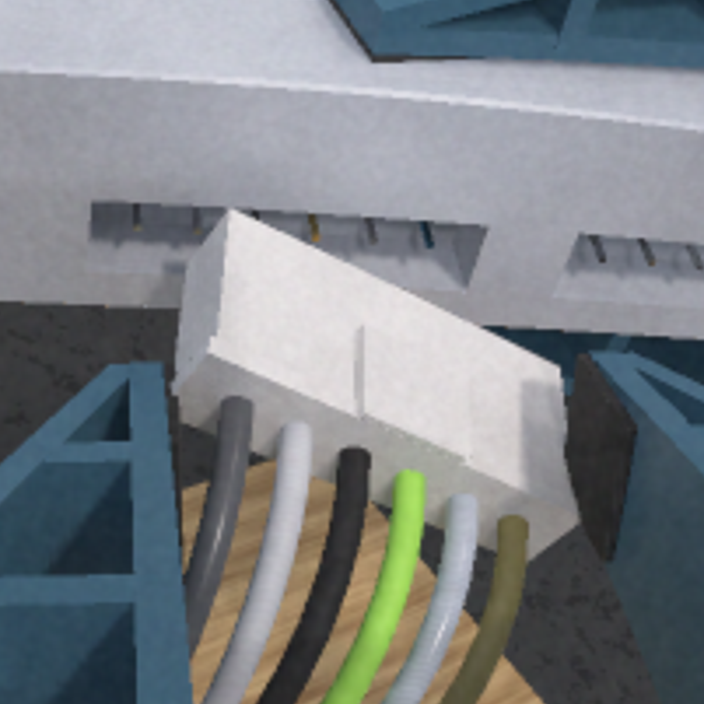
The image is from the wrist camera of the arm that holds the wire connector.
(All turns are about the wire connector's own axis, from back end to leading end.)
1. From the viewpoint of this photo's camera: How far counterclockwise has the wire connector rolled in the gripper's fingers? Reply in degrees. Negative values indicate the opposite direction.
-27
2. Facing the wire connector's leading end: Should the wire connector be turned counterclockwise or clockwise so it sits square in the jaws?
Clockwise
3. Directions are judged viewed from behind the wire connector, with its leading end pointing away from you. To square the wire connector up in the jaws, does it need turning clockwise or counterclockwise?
Counterclockwise
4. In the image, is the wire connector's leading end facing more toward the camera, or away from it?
Away
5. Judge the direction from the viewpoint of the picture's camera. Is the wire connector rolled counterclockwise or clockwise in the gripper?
Clockwise
